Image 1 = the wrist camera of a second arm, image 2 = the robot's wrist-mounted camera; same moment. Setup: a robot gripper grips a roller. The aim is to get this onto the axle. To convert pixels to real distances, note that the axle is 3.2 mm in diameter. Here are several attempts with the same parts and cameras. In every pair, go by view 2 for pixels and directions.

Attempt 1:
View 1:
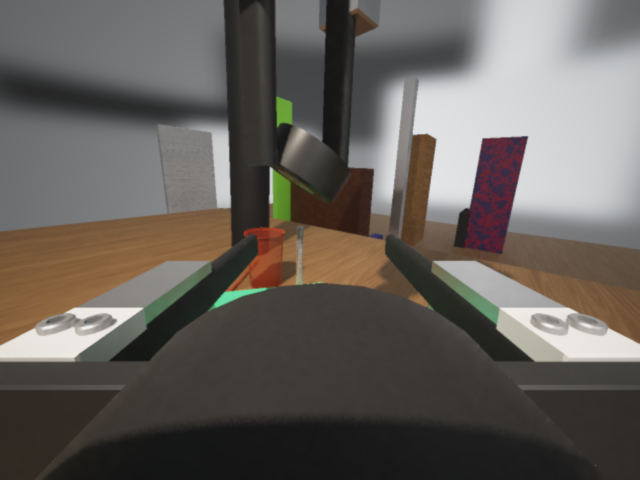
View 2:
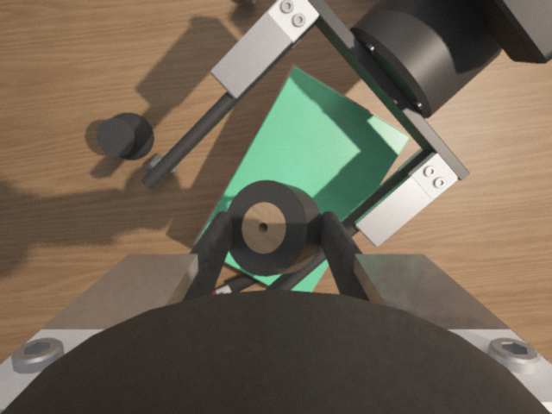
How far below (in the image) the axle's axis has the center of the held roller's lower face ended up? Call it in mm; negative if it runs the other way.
3
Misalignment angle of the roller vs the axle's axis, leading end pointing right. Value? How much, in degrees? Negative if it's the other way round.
29
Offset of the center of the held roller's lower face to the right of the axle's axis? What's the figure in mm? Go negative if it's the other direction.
0
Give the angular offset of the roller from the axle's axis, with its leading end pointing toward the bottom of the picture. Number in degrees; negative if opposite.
14
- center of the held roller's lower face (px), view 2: (282, 228)

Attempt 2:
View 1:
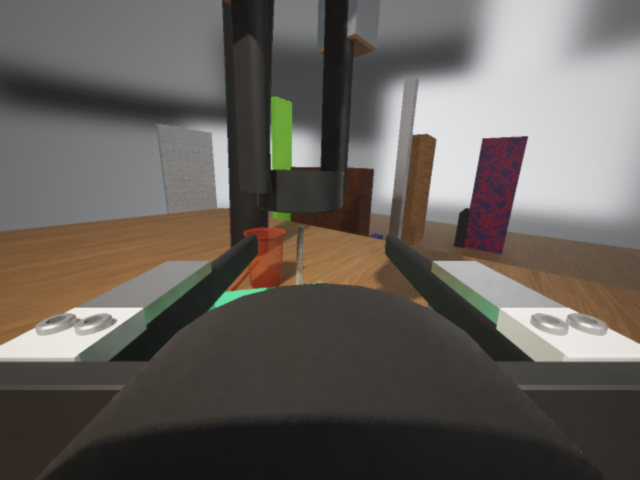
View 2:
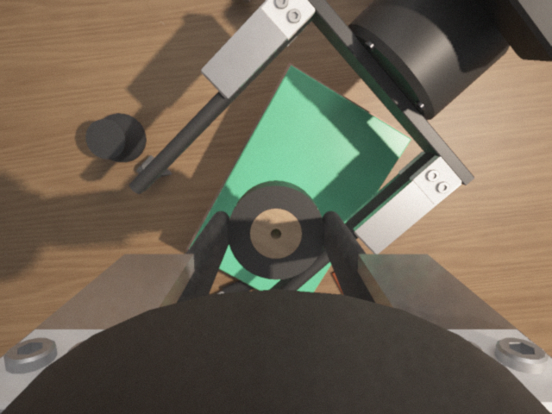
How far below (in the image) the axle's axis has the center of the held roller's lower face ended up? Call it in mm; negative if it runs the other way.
0
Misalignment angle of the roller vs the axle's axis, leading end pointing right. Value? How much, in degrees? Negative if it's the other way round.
0
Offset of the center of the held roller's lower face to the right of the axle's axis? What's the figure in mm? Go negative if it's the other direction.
0
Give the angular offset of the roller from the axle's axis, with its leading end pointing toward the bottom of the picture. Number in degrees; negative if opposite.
0
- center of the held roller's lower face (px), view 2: (276, 223)
